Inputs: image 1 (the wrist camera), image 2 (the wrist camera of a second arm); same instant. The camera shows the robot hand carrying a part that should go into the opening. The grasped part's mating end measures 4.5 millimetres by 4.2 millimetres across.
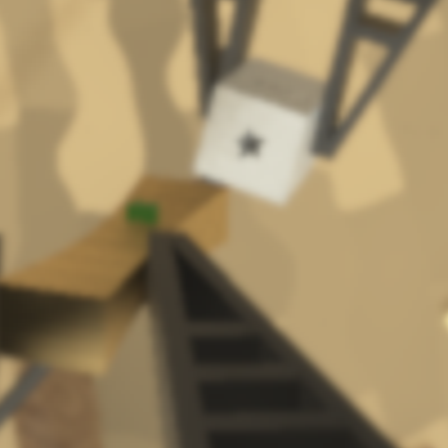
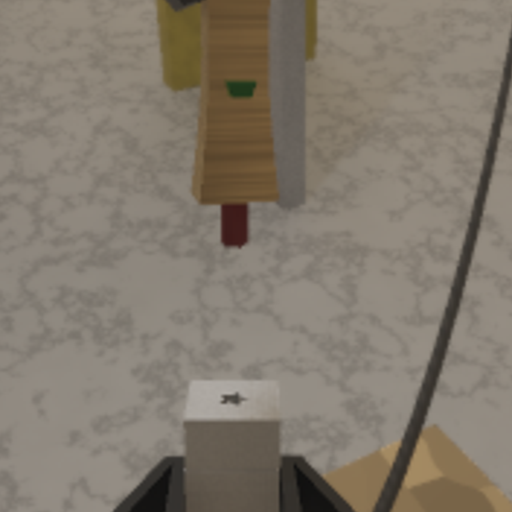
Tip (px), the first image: [200, 194]
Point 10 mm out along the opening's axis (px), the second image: [233, 342]
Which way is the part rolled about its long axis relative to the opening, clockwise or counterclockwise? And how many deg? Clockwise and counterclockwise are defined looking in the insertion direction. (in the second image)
Unclear from this view: probably between 11° clockwise and 29° counterclockwise. A closer look or another angle would help.
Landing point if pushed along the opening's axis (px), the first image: [248, 144]
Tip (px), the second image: [234, 244]
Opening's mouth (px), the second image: [233, 399]
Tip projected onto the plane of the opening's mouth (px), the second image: [234, 398]
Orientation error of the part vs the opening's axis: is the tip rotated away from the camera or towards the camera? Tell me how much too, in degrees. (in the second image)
Away, 3°
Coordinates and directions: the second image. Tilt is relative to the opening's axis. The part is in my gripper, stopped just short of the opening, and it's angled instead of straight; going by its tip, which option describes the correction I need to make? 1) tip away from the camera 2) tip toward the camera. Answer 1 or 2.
2
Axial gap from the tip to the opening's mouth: 0.0265 m
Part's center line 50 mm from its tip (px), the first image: [68, 309]
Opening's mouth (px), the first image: [249, 144]
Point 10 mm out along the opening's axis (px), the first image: [233, 162]
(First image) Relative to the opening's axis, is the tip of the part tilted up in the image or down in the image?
Down
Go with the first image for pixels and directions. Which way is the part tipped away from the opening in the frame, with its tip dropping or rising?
dropping
